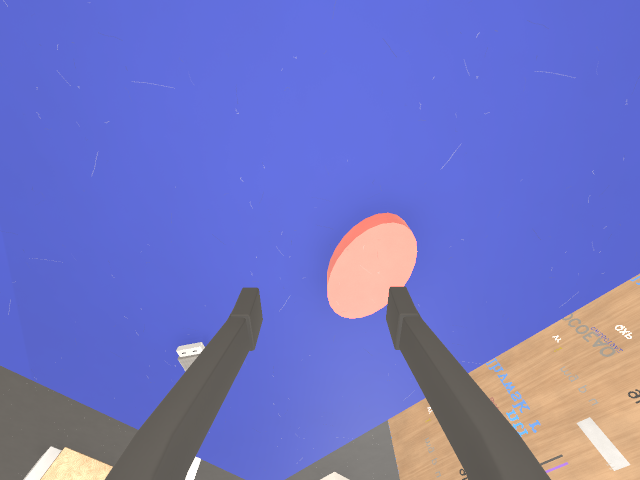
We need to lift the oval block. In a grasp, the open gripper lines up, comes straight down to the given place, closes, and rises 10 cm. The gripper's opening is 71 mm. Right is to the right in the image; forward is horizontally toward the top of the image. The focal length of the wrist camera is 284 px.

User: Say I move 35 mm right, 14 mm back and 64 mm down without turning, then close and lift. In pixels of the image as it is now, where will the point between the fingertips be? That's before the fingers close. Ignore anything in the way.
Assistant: (367, 266)

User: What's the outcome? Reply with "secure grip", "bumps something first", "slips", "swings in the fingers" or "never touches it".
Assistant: secure grip
